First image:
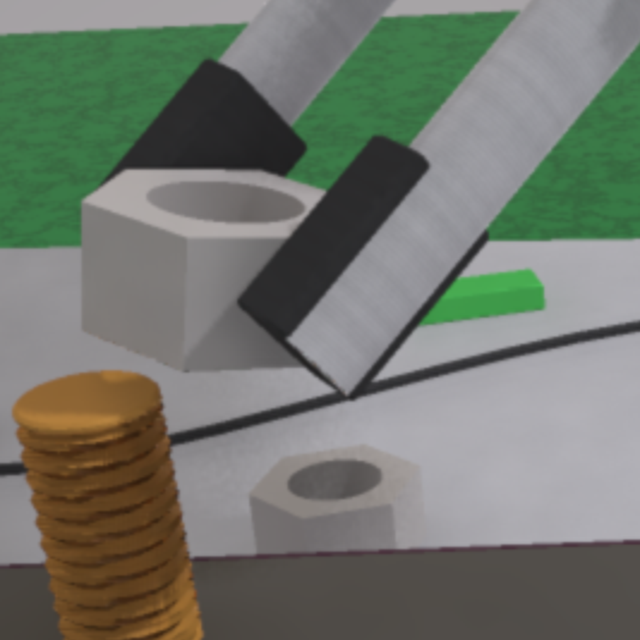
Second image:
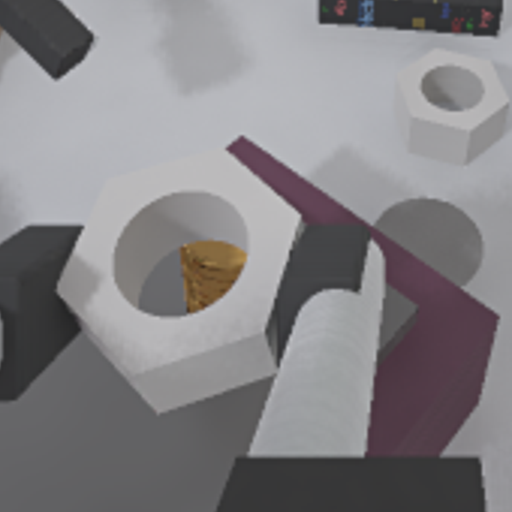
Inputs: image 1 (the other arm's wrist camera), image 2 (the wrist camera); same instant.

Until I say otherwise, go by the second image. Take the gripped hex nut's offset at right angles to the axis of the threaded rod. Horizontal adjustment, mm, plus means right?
6 mm

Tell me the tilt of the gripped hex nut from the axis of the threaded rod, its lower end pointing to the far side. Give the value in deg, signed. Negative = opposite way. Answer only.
8

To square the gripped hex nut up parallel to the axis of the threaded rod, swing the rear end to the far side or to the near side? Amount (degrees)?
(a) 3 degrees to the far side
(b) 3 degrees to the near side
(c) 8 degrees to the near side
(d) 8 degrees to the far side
d

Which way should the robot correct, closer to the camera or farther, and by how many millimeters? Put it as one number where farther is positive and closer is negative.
+19 mm

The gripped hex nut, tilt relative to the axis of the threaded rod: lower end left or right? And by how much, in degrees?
7 degrees right

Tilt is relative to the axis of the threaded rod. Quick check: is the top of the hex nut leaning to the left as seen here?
Yes.
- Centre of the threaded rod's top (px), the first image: [85, 396]
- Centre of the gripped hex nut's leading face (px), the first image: [220, 327]
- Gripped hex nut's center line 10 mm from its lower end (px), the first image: [224, 254]
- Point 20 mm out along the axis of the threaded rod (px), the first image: [56, 246]
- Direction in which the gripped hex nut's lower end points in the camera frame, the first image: [-0.11, 0.88, 0.46]
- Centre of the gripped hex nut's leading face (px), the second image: [200, 297]
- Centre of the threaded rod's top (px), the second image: [231, 218]
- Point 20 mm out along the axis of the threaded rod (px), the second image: [226, 145]
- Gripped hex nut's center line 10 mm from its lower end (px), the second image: [189, 271]
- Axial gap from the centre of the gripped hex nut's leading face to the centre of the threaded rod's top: 5 mm
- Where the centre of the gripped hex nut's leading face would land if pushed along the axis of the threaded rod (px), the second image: [202, 313]
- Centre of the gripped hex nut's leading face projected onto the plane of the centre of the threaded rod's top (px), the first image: [225, 360]
